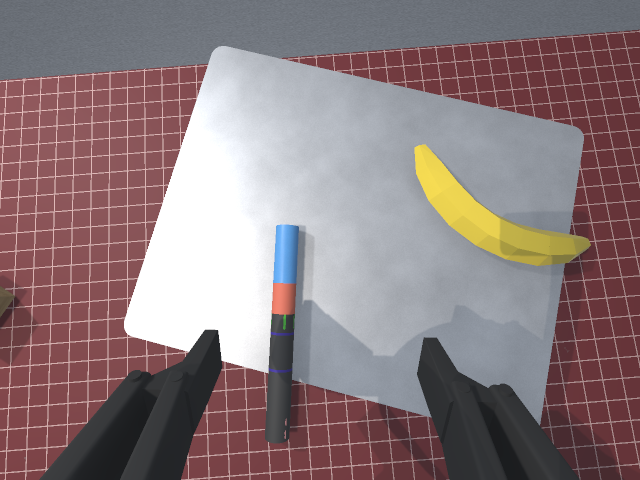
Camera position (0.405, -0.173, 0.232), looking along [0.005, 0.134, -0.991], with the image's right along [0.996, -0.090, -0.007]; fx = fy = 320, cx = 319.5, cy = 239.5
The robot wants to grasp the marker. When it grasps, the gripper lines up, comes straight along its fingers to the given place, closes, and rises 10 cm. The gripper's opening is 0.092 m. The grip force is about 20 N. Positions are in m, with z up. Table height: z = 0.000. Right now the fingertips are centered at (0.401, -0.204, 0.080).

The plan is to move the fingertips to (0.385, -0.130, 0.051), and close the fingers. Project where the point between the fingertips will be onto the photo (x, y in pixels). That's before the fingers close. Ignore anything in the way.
(282, 211)

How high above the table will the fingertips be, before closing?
0.051 m

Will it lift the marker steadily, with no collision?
No
